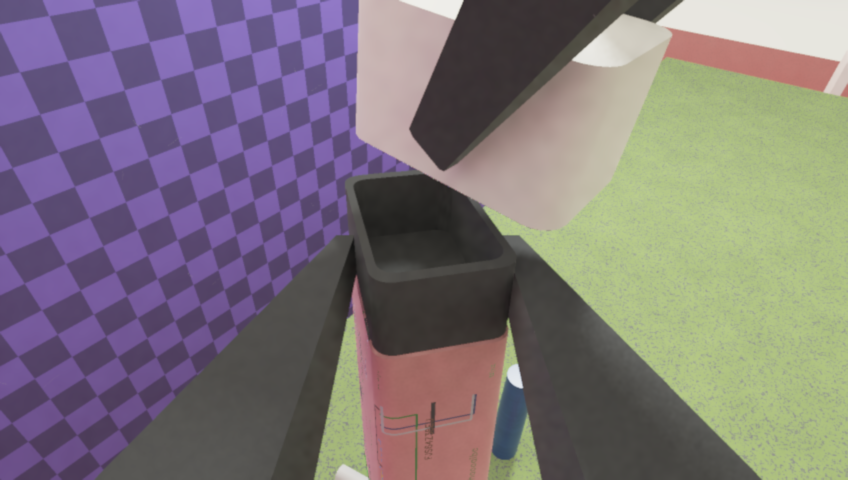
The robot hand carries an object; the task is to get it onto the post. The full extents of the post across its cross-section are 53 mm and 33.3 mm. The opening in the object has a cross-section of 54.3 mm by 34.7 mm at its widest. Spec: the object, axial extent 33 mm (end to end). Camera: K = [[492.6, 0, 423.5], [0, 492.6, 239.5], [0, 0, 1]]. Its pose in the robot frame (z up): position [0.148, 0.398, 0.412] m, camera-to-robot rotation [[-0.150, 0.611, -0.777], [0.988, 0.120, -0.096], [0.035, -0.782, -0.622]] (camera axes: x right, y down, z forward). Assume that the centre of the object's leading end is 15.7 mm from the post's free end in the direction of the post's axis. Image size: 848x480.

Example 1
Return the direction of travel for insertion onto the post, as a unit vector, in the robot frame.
[0.10, 0.04, -0.99]
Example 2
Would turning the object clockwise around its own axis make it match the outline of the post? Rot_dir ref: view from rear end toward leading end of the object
yes
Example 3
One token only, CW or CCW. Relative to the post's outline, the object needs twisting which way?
CW
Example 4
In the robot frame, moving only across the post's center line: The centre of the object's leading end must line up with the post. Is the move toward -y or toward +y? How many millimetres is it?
-y, 14.1 mm
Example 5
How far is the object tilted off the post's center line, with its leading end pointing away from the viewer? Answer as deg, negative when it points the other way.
+7.2
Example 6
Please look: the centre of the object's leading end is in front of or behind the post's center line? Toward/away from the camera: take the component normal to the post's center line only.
behind
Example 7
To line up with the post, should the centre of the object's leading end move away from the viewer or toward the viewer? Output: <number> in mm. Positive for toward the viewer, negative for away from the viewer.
+4.1
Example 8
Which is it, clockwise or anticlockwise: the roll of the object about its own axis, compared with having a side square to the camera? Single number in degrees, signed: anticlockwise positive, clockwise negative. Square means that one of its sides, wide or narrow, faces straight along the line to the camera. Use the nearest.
-27.6
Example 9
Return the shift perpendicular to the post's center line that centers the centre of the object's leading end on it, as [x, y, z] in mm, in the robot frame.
[5.3, -14.1, 0.0]
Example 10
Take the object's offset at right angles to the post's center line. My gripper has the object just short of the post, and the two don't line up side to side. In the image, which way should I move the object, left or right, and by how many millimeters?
Left, 14.5 mm
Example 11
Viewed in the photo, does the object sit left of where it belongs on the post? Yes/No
No
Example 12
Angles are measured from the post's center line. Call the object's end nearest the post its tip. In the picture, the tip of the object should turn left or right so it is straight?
right
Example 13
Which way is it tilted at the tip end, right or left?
left
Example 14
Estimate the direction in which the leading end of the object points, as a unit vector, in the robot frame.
[-0.01, -0.08, -1.00]
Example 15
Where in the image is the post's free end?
(420, 214)
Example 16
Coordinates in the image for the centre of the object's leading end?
(481, 152)
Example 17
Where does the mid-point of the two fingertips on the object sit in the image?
(484, 122)
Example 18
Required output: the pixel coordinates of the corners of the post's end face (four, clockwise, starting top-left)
(342, 176), (452, 166), (524, 264), (371, 285)
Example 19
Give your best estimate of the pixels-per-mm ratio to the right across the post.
3.9
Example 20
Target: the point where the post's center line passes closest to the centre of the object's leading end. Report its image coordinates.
(421, 156)
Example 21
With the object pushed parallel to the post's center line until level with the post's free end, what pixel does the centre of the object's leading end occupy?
(477, 208)
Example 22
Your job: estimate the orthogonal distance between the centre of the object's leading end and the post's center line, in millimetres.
15.0 mm
